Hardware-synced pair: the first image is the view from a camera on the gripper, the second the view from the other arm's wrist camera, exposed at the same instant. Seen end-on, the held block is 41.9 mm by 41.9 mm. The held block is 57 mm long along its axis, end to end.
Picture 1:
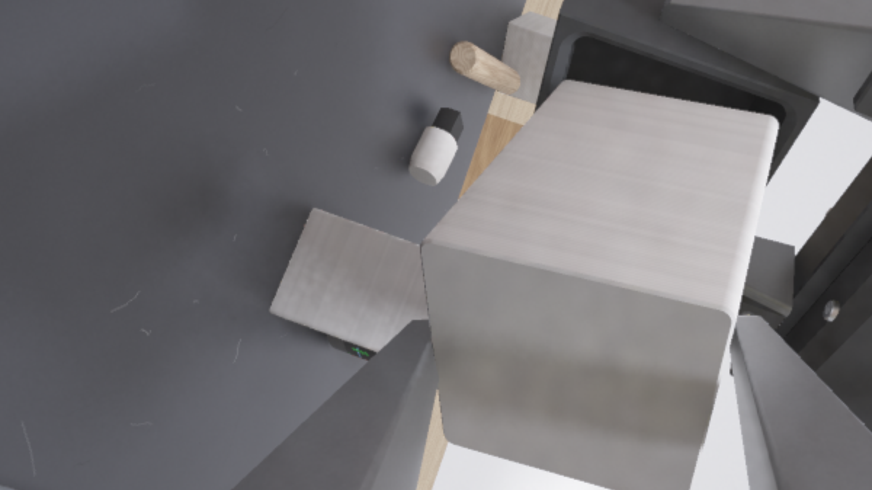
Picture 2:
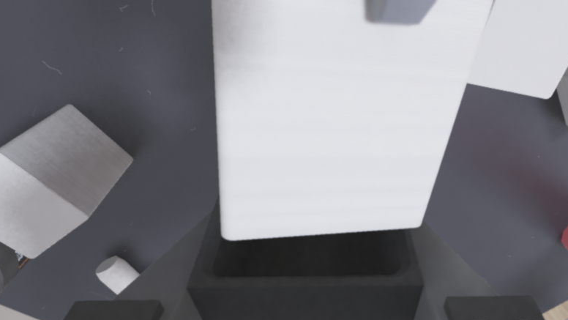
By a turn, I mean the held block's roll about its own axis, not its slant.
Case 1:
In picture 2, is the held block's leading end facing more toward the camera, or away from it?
Away
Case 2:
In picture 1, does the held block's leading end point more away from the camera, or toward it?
Away
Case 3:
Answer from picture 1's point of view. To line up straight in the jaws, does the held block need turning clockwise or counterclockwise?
Counterclockwise
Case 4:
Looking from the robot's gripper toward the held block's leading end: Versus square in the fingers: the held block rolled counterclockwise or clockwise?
Clockwise
